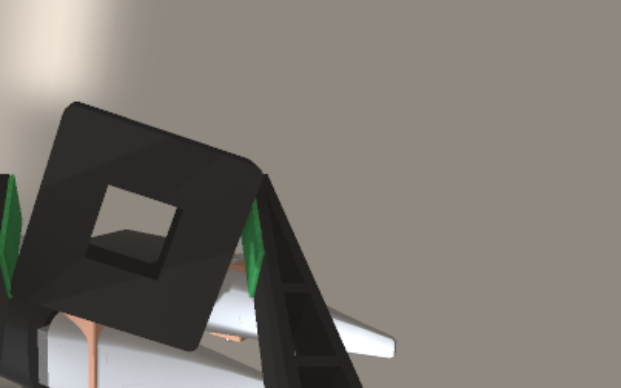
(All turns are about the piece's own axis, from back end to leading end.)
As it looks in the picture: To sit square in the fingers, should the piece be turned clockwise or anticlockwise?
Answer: anticlockwise
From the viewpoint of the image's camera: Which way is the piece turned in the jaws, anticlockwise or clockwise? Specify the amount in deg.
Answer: clockwise, 18°
